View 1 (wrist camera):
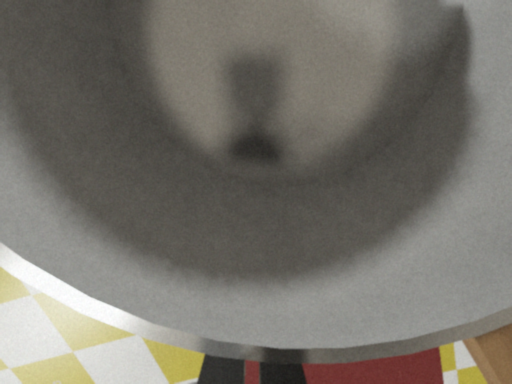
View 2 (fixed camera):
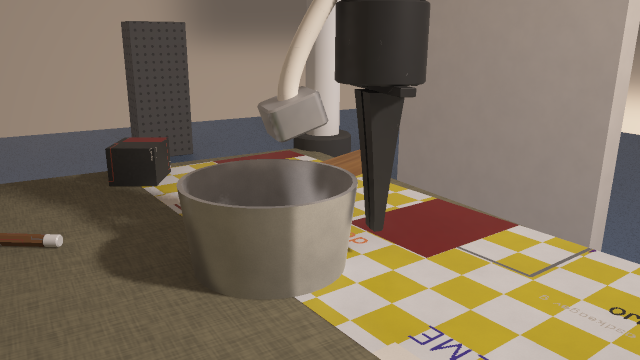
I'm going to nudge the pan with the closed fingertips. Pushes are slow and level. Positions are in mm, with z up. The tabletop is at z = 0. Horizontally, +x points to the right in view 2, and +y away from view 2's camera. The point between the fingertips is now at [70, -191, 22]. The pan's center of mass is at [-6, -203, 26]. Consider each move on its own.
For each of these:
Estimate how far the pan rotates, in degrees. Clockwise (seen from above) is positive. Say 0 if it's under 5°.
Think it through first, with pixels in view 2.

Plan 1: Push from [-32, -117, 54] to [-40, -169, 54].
Center of mass: [275, 228]
Path: [253, 164] to [235, 180]
Looking along the push, its line passes 39 mm right of the center of mass.
Pushing on the right turns it counterclockwise.
Answer: -15

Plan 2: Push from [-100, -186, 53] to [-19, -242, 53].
Center of mass: [275, 228]
Path: [153, 187] to [249, 211]
Looking along the push, its line passes 40 mm right of the center of mass.
Pushing on the right turns it counterclockwise.
Answer: -41

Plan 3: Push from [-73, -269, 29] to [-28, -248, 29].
Center of mass: [275, 228]
Path: [159, 260] to [235, 247]
Looking along the push, its line passes 32 mm right of the center of mass.
Pushing on the right turns it counterclockwise.
Answer: -9
